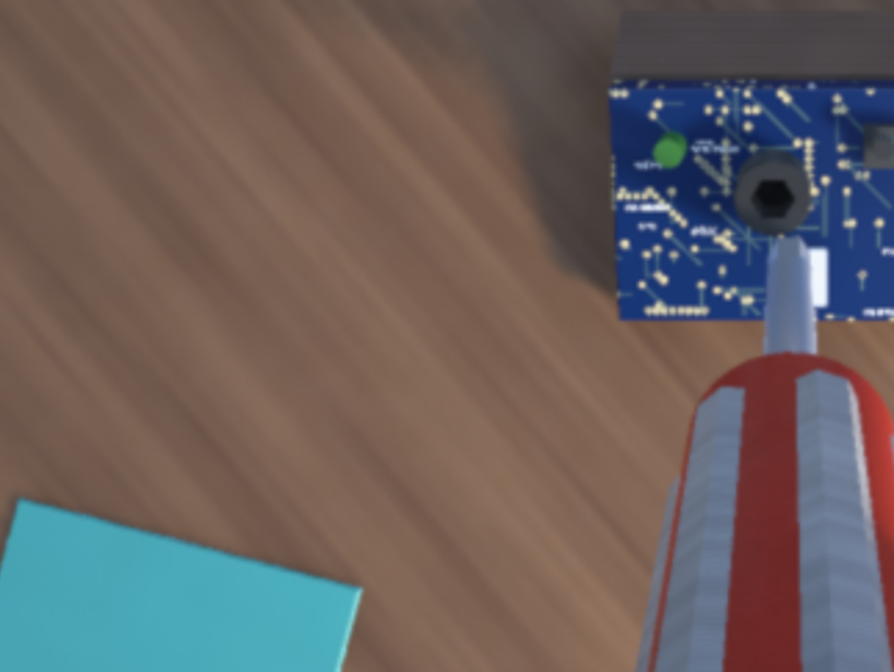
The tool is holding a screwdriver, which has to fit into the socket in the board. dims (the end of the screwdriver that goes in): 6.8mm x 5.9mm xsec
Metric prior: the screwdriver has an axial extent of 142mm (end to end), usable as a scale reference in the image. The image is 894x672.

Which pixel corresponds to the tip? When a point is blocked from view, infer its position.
(789, 254)
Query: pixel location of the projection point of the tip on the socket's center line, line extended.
(772, 199)
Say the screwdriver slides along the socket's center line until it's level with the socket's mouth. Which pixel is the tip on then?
(789, 253)
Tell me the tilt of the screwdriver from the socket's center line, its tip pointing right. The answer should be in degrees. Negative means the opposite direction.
0
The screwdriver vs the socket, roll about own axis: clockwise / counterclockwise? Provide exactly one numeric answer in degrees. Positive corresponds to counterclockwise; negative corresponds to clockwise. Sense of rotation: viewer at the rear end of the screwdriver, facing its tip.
4
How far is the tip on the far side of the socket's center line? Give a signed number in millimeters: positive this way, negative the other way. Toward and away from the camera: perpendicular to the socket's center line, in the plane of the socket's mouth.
8.9
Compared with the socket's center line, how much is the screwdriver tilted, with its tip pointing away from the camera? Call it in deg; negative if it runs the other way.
-2
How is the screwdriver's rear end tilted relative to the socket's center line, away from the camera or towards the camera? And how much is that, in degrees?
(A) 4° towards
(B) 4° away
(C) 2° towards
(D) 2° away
D
